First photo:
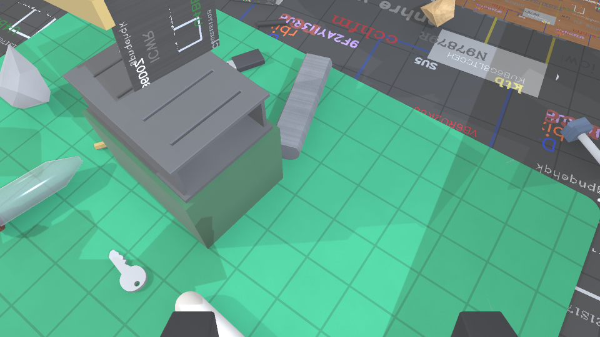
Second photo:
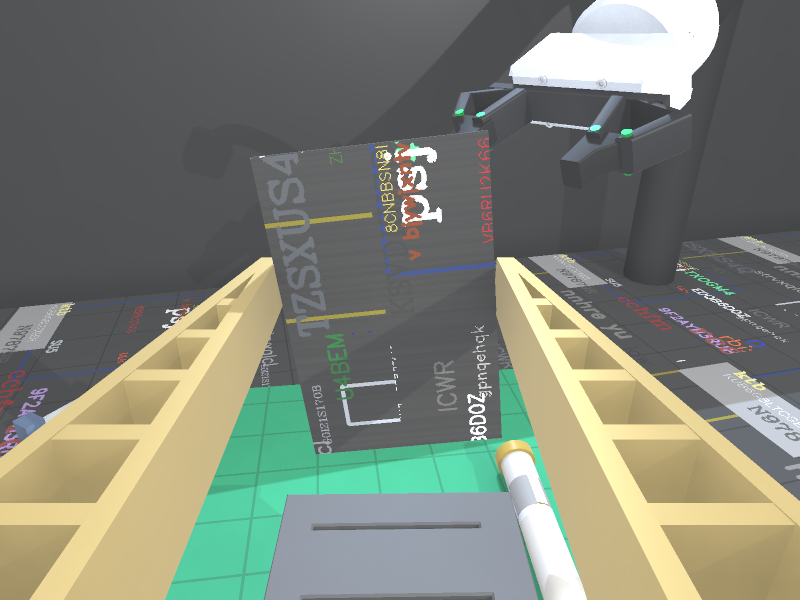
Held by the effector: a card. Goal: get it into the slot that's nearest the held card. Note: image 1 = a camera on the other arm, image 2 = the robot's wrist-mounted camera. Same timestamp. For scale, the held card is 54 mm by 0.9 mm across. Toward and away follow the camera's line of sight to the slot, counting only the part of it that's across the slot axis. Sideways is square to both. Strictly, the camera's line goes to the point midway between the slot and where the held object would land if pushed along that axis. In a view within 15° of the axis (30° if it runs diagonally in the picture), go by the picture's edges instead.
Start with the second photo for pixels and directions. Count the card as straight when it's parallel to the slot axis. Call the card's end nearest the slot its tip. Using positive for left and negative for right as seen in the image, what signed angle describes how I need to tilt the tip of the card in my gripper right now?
6.4°

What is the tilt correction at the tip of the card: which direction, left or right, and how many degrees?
Left, 6.4°

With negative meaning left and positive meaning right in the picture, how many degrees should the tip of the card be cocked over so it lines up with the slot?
-6.4°

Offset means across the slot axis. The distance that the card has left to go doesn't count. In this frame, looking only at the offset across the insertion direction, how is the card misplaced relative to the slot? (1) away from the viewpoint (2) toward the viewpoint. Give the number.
2

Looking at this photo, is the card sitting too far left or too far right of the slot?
It's sitting too far right.

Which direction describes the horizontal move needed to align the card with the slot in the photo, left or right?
Left

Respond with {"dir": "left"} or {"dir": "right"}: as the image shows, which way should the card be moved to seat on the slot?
{"dir": "left"}
